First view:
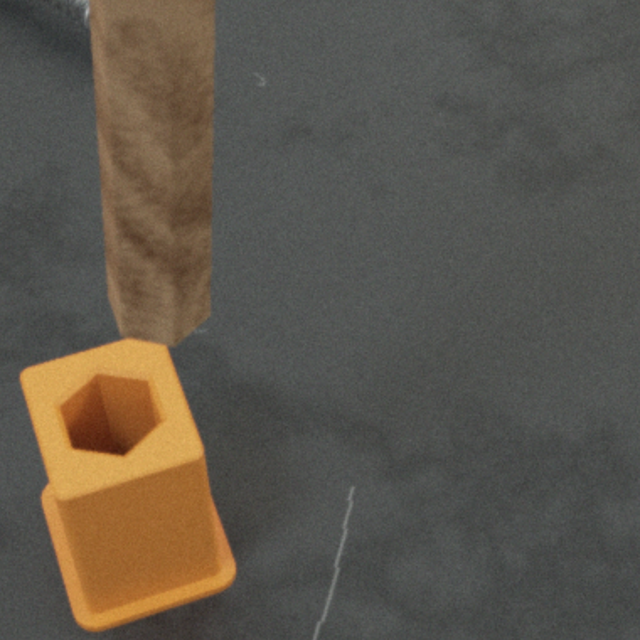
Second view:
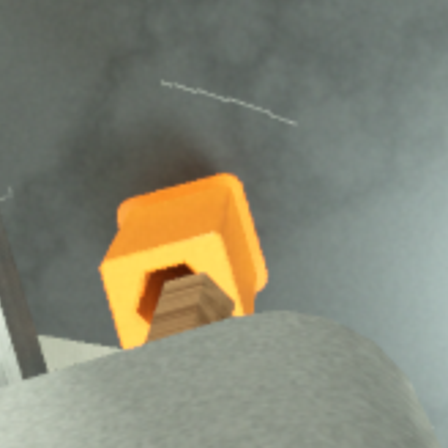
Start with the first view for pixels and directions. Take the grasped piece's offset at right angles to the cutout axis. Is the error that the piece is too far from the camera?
No
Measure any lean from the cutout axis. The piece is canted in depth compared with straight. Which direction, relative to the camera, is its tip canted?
Away from the camera
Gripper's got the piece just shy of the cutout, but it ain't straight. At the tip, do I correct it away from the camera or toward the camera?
Toward
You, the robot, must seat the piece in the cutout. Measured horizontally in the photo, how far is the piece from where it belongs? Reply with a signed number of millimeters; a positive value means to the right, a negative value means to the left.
+8 mm
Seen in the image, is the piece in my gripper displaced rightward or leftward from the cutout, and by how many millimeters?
Rightward, 8 mm
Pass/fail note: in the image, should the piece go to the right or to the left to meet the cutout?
To the left
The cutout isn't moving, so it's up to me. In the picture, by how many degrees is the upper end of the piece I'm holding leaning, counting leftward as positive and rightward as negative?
-5°
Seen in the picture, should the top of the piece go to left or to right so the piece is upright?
left
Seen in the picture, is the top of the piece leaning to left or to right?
right
